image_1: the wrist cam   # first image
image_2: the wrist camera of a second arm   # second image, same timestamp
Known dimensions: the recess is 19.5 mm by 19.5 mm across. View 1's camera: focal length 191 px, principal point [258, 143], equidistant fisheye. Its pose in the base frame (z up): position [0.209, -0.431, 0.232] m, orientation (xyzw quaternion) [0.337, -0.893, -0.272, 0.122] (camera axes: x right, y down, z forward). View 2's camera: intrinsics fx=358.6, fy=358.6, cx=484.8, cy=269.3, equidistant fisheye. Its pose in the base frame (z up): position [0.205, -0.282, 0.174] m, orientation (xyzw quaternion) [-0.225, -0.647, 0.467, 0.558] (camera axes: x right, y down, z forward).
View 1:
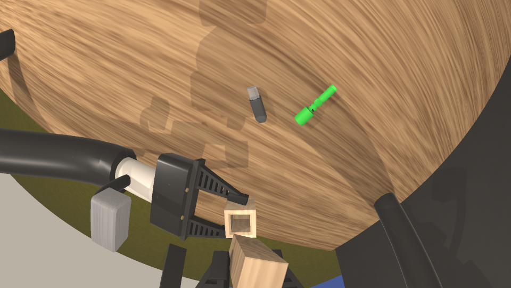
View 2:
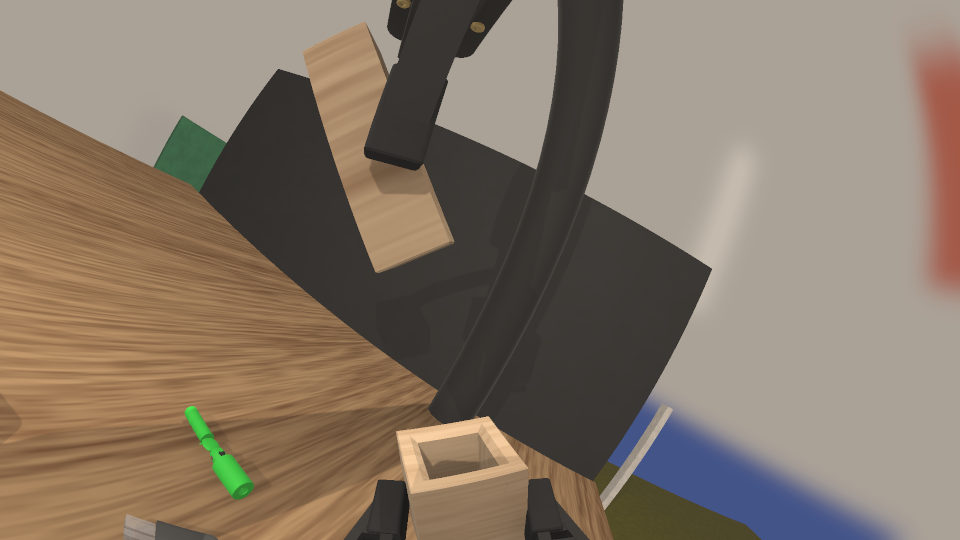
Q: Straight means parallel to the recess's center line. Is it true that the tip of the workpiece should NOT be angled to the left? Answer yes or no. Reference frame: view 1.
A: yes

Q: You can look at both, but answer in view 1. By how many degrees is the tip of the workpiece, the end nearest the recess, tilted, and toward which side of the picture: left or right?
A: 7° to the left

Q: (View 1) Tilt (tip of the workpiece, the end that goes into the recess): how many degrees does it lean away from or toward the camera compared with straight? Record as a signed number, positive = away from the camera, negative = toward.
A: 19°

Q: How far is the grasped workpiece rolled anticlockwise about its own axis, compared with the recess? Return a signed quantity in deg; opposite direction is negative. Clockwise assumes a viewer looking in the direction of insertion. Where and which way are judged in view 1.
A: -17

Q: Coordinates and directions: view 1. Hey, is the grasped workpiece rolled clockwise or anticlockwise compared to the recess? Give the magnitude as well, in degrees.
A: 17 deg clockwise

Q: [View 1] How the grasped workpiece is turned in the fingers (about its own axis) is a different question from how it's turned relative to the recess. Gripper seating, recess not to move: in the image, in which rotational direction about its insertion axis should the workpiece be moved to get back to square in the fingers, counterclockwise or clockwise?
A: Counterclockwise

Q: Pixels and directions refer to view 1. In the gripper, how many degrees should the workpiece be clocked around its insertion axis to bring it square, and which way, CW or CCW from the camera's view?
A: 16° CCW

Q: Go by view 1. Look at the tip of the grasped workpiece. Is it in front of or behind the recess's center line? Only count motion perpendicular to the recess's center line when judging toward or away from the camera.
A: in front

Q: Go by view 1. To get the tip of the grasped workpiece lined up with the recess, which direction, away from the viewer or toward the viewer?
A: away

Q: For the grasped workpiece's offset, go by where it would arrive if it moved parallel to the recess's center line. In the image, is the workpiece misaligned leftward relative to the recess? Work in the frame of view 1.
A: No
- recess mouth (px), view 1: [240, 224]
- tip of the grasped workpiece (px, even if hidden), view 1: [242, 248]
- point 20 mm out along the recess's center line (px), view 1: [240, 233]
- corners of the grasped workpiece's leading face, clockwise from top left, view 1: [234, 234], [257, 239], [251, 261], [228, 256]
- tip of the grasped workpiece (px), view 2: [418, 257]
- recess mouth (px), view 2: [455, 449]
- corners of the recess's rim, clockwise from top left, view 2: [416, 437], [477, 427], [499, 460], [429, 475]
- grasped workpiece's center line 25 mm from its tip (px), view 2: [383, 166]
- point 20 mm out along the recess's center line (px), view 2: [451, 388]
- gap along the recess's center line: 55 mm
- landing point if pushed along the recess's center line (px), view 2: [433, 447]
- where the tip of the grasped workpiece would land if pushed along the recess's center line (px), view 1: [243, 219]
